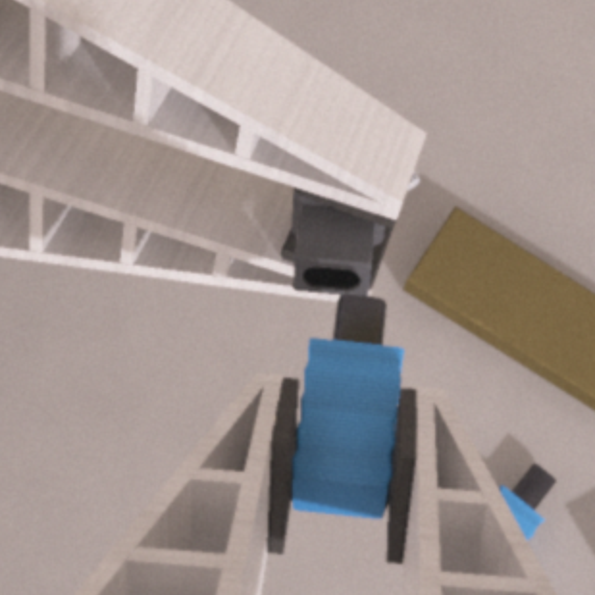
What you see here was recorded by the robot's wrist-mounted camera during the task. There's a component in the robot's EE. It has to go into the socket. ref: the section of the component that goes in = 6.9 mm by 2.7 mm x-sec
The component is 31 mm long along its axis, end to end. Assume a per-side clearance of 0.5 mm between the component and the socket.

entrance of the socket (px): x=331, y=279
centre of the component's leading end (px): x=362, y=301
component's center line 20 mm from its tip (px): x=347, y=424
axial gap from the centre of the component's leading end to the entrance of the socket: 6.1 mm
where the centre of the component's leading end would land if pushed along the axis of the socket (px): x=365, y=270
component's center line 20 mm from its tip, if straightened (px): x=352, y=412
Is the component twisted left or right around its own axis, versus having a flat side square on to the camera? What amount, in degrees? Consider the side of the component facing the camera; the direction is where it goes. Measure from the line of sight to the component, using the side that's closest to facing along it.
1° left
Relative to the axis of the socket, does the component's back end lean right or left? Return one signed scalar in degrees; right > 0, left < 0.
-1
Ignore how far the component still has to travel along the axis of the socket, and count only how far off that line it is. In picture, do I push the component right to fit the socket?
No
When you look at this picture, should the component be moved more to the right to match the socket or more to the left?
left
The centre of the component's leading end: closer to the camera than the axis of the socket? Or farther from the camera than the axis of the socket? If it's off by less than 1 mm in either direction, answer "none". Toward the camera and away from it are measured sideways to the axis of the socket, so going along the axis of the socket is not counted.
closer
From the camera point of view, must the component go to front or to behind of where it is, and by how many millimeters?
To behind, 2.4 mm
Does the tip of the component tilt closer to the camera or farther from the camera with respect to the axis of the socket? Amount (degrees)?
8° closer
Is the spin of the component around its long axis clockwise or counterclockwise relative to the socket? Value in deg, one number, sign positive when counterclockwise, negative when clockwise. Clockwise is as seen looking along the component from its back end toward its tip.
0
